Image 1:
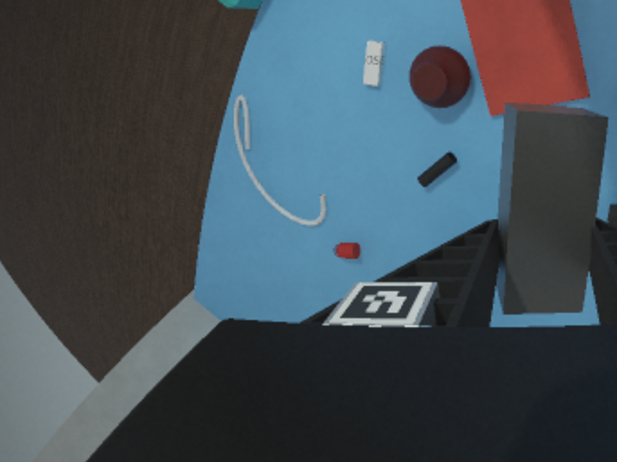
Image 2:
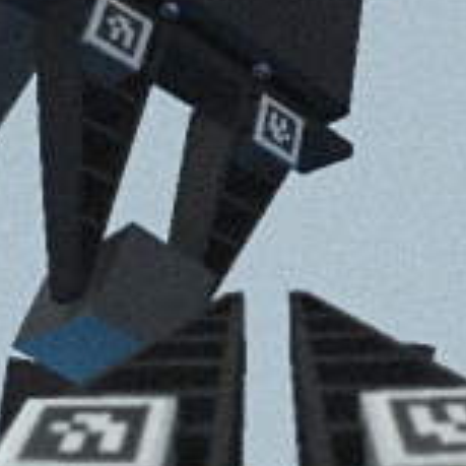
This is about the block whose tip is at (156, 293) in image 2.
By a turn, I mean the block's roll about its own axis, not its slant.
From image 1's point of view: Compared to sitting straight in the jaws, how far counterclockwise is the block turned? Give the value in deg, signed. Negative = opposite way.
11
